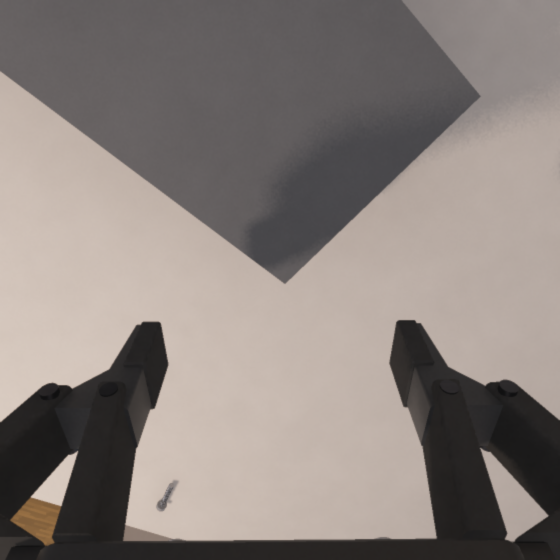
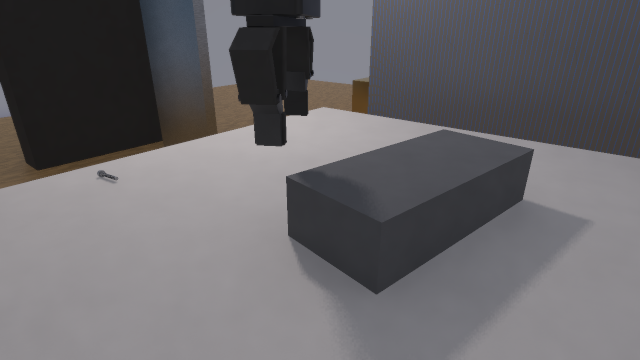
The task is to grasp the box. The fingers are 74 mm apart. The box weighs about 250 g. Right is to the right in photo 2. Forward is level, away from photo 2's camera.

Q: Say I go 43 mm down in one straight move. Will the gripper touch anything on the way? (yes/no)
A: no
